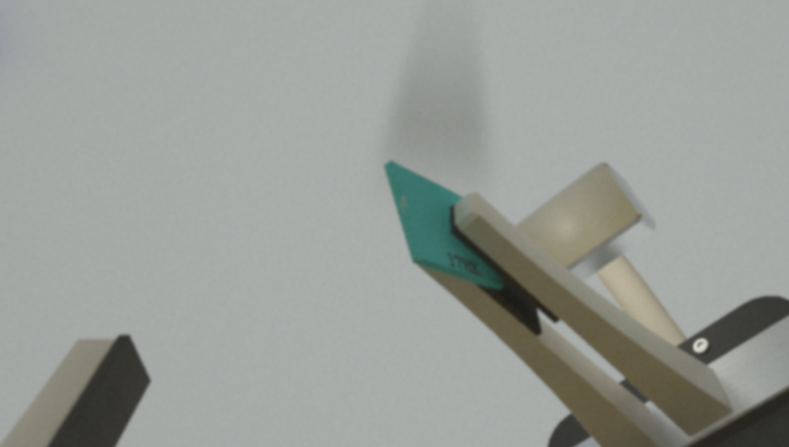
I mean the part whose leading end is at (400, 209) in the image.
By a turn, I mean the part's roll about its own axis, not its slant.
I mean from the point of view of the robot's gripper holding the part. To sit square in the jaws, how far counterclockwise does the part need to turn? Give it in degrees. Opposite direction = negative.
-7
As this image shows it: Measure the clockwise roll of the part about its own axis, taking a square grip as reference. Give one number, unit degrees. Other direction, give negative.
7
